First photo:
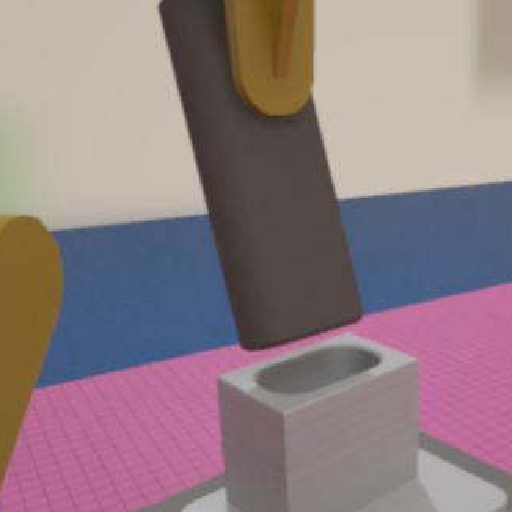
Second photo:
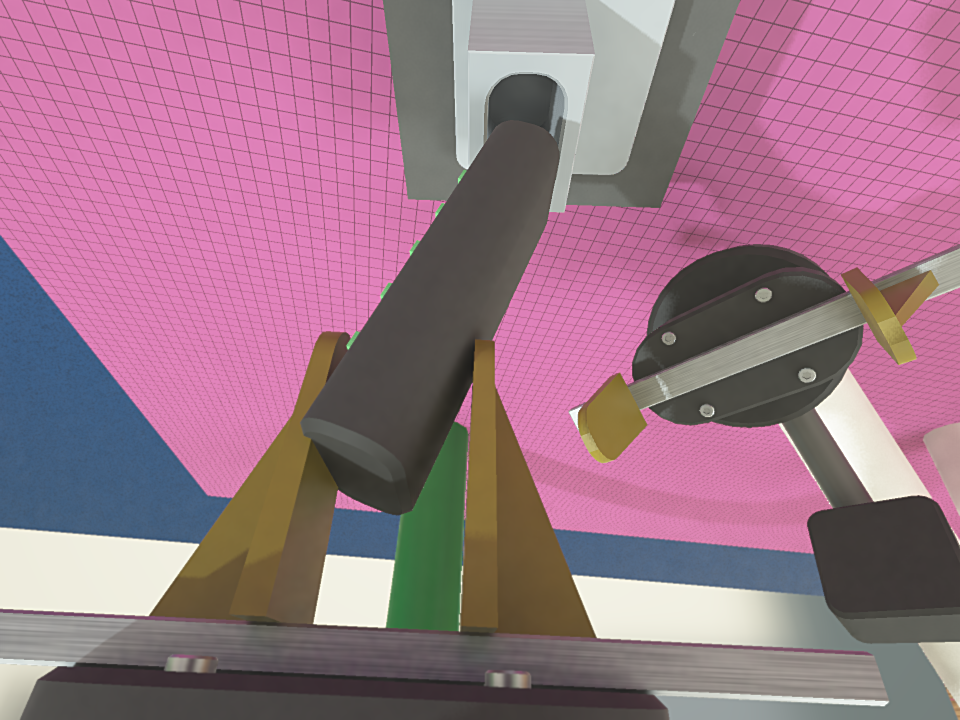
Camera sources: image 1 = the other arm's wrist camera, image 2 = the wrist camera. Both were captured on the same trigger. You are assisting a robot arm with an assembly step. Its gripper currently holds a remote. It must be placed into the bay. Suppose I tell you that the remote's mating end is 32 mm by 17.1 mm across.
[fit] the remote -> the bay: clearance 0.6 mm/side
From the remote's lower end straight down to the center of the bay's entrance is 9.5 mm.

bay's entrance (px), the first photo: (320, 366)
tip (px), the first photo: (305, 335)
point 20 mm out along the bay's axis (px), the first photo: (317, 290)
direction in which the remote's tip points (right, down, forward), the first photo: [0.23, 0.97, 0.03]
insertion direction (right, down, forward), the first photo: [0.00, 0.96, 0.27]
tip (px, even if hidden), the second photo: (521, 181)
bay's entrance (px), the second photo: (522, 143)
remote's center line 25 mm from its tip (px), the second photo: (485, 246)
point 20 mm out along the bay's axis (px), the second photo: (523, 194)
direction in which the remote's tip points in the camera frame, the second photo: [0.37, -0.77, 0.52]
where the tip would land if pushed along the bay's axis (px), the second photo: (521, 158)
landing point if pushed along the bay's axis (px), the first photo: (307, 371)

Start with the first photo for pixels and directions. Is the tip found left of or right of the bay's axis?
left

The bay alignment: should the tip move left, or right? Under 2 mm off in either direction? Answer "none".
right

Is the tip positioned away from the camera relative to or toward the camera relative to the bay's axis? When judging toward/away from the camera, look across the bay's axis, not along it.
toward

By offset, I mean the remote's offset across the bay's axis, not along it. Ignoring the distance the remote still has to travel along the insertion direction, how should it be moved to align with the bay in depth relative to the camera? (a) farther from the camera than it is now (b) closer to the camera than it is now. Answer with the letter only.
a

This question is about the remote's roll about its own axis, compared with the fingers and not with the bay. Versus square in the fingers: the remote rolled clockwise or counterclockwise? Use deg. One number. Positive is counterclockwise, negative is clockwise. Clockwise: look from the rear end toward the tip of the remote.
0

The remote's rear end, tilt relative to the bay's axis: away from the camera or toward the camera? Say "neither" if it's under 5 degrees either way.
away

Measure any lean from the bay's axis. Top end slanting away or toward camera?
away

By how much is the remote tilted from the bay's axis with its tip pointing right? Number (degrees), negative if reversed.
11

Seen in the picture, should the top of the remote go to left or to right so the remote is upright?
right
